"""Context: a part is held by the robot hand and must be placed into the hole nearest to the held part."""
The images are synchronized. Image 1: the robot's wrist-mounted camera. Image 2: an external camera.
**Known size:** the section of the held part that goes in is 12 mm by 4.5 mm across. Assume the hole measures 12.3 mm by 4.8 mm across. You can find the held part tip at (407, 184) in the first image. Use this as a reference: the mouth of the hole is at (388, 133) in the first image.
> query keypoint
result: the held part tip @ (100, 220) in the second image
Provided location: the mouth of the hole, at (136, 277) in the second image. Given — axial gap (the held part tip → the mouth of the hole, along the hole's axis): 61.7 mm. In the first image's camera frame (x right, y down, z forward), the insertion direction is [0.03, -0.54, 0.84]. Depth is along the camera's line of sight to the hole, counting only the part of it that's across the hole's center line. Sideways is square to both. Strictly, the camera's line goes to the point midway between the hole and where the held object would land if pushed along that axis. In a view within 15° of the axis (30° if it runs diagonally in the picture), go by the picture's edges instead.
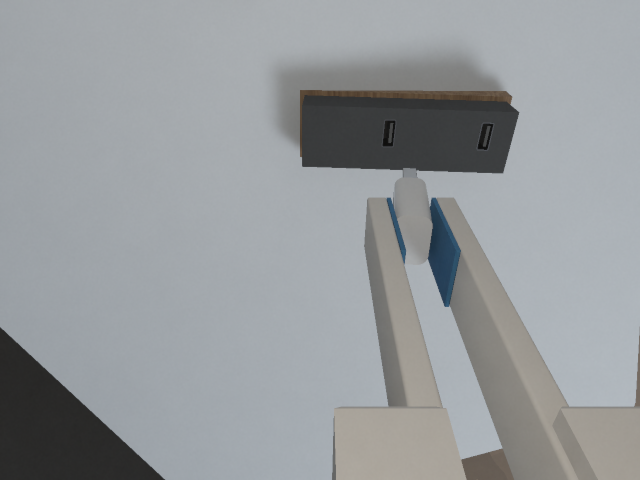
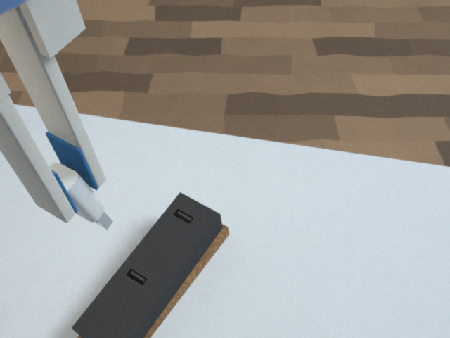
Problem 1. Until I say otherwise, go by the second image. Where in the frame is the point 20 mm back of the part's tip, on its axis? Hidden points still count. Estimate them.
(81, 200)
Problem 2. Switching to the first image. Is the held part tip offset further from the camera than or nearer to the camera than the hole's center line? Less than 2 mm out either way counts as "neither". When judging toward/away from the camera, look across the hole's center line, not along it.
Nearer
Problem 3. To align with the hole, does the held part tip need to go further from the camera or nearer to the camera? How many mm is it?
3 mm further
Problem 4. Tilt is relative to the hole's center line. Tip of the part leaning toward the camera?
No
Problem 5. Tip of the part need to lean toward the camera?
Yes
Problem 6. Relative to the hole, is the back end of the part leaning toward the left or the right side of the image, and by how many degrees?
Toward the left side, 5 degrees
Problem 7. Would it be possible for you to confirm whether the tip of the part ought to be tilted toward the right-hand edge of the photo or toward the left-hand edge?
It ought to be tilted toward the left-hand edge.
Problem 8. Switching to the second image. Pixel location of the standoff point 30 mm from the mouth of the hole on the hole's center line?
(123, 253)
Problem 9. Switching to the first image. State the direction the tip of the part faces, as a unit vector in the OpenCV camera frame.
[0.15, -0.48, 0.87]
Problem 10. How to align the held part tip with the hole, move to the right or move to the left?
Left
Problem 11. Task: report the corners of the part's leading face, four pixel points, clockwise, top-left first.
(402, 167), (416, 168), (412, 201), (399, 200)
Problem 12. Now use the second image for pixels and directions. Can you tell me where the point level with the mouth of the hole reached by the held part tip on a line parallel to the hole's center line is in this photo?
(131, 274)
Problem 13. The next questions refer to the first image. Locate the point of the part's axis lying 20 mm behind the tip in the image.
(409, 209)
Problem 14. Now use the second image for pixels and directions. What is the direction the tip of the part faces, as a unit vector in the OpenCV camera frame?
[0.19, 0.51, 0.84]
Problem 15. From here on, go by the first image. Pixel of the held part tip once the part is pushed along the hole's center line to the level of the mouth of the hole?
(389, 126)
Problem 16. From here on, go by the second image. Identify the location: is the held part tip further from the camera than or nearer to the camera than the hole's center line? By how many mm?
3 mm further
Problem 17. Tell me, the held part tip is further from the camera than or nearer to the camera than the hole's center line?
Further
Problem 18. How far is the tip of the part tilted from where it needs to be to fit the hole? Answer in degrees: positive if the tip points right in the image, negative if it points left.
+7°
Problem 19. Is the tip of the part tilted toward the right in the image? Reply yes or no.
yes
